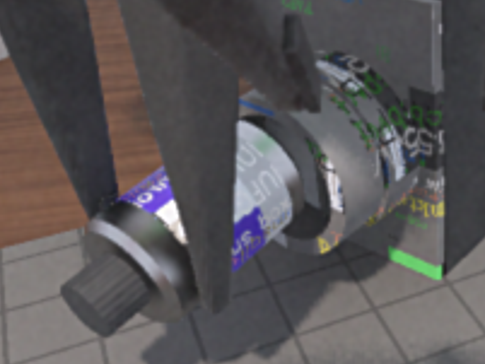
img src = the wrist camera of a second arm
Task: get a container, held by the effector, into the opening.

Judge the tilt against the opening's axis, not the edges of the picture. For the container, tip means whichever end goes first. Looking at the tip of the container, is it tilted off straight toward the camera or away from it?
Toward

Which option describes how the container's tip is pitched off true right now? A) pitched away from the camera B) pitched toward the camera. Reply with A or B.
B

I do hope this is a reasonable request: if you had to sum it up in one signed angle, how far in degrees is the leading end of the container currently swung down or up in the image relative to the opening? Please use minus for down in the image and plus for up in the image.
+6°

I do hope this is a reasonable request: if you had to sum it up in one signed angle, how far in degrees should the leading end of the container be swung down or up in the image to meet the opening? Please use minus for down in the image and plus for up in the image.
-6°

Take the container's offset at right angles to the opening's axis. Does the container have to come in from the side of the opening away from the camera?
No

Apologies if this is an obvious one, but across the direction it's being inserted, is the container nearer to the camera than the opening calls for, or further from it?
nearer

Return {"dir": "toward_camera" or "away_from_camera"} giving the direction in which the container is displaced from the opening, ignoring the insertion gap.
{"dir": "toward_camera"}

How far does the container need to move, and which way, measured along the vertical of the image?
5.0 mm toward the bottom
